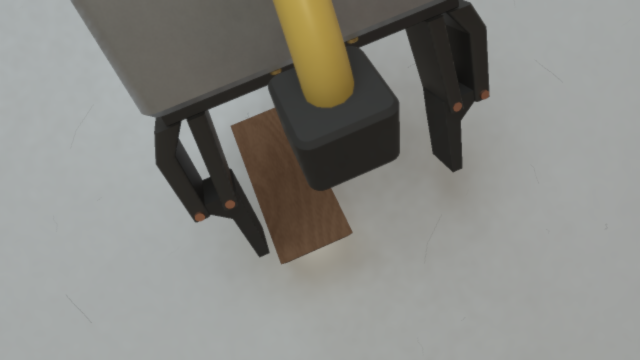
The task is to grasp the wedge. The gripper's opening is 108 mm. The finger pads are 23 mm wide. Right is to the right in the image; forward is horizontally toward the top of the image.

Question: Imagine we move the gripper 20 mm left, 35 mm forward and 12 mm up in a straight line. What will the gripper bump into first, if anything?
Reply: Nothing
